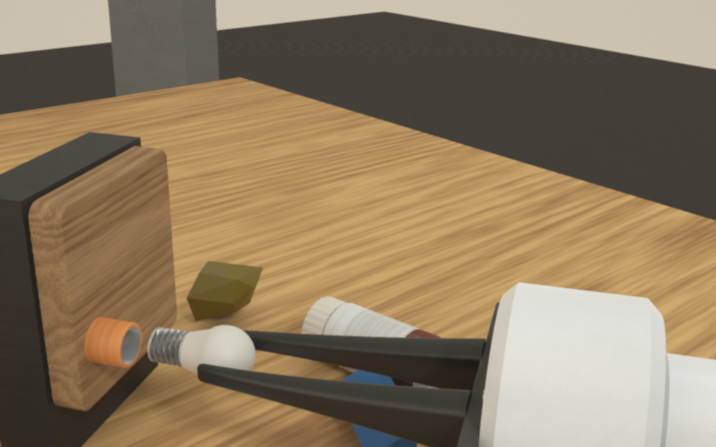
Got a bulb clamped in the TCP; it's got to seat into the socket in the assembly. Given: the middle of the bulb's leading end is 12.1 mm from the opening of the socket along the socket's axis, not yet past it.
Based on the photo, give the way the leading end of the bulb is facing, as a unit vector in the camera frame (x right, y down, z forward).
[-0.96, -0.12, 0.24]

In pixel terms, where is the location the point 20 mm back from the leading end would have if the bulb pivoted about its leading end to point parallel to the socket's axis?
(202, 352)

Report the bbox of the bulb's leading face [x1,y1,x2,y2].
[146, 327, 163, 361]

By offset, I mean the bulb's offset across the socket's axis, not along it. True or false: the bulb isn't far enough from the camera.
True

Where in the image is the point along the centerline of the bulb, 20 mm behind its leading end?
(202, 352)

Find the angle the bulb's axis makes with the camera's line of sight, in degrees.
64

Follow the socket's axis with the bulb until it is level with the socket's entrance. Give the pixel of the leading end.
(127, 339)

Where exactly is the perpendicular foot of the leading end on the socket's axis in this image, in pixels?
(158, 350)

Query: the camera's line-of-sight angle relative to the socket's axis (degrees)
63

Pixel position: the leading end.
(155, 344)

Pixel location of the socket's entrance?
(131, 345)
